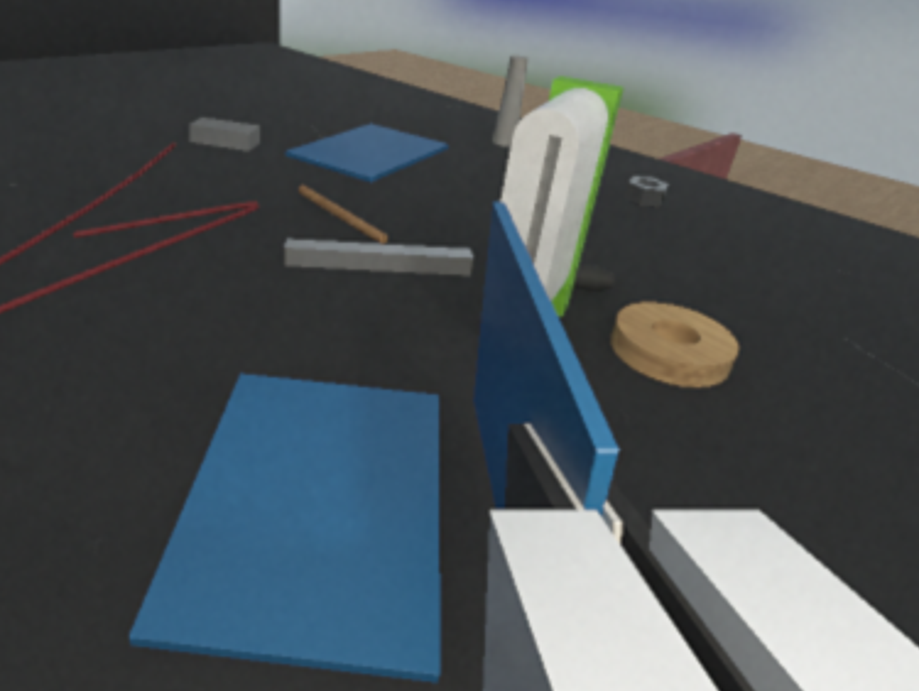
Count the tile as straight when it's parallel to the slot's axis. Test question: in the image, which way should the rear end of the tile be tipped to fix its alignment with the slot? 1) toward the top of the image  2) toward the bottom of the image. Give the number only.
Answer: 1

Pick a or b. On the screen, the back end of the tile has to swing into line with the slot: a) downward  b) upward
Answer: b

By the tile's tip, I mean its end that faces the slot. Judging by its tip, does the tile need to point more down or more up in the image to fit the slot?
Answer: down

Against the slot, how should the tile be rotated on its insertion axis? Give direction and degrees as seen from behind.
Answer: Clockwise 4°

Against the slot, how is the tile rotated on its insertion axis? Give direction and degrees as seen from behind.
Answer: Anticlockwise 4°

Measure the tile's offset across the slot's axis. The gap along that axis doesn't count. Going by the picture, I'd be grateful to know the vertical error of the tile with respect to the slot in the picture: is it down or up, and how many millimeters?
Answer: Down, 6.3 mm

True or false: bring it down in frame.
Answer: False

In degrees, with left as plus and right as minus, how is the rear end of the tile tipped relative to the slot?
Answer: -29°

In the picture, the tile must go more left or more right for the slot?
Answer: More left

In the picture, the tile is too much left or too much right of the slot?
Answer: Too much right

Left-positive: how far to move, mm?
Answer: 1.3 mm
